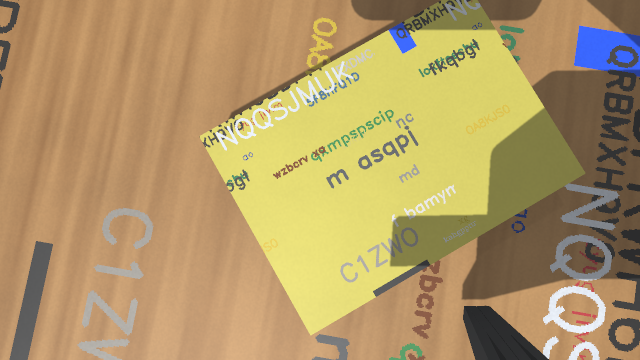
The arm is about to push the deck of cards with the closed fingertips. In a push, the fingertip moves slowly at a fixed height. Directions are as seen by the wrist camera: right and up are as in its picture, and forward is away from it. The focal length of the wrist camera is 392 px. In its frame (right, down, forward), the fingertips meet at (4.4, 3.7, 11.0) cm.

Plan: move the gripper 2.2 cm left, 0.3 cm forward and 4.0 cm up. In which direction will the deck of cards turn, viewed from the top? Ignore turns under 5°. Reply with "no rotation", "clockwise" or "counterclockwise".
no rotation

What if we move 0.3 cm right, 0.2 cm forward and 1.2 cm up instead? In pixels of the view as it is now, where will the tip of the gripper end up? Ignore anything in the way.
(484, 266)
